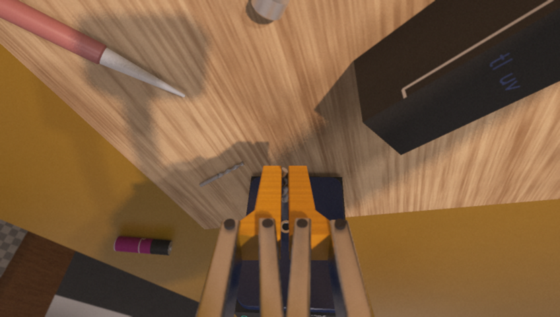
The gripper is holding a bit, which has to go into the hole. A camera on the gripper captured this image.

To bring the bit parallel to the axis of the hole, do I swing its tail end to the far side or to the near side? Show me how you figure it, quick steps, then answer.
If it were straight, the bit would be seen about 27° from end-on
It's seen about 25° from end-on
Its tail end leans 27 - 25 = 2° to the near side, so its leading end points to the far side
Answer: Far side

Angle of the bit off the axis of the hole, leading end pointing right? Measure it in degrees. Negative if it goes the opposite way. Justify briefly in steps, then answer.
Leading end at (284, 217)
50 mm back along its center line: (284, 175)
If it were straight, that would be at (280, 172)
The difference has a component of 4.5 px right
At about 1.96 px/mm, that's 4.5 / 1.96 = 2.3 mm
Its tail end leans asin(2.3 / 50) = 3° that way, so its leading end points left
Answer: -3

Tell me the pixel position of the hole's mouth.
(286, 226)

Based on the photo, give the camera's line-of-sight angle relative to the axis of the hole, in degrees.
26

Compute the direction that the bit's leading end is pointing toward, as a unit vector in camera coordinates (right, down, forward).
[0.00, 0.58, 0.82]

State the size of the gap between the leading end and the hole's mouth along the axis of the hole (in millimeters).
16.7

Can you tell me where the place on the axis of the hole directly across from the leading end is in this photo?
(284, 215)

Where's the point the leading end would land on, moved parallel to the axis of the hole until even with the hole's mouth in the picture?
(286, 229)
